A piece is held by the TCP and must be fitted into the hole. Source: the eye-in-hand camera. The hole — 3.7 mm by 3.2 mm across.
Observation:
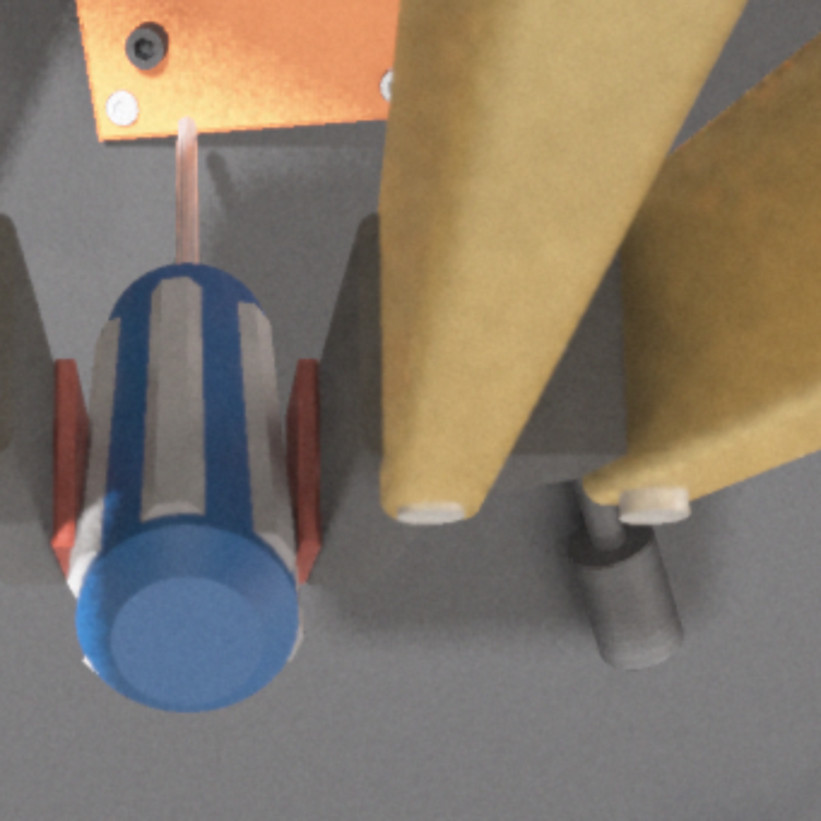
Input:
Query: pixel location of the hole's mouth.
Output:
(143, 49)

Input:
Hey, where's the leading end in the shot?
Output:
(187, 125)

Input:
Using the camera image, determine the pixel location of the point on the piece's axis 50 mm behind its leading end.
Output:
(187, 233)

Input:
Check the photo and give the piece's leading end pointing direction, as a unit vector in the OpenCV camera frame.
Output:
[0.00, -0.57, 0.82]

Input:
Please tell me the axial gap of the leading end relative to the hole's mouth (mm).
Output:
7.7 mm

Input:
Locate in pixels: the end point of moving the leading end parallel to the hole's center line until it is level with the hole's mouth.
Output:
(197, 111)

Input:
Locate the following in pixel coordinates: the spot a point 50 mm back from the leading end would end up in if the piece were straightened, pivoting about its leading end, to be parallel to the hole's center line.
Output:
(102, 235)

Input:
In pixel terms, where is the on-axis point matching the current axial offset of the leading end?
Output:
(131, 61)

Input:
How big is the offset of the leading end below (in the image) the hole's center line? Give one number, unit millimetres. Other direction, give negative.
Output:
9.1

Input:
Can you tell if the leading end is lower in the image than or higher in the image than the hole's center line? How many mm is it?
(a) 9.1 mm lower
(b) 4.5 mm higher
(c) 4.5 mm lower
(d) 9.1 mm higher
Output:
a

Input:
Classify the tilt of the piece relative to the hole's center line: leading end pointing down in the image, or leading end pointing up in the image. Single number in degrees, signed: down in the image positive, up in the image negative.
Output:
1

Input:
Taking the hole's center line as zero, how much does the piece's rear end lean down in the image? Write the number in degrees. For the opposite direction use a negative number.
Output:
-1

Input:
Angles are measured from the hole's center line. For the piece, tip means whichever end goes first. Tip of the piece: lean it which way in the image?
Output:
Right

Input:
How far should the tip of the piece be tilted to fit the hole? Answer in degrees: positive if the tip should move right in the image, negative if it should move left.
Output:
+13°

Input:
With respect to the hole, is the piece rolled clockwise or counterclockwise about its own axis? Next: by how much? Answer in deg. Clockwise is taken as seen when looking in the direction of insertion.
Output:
Can't tell exactly from this view: somewhere between 14 degrees clockwise and 17 degrees counterclockwise. A closer look or another angle would help.
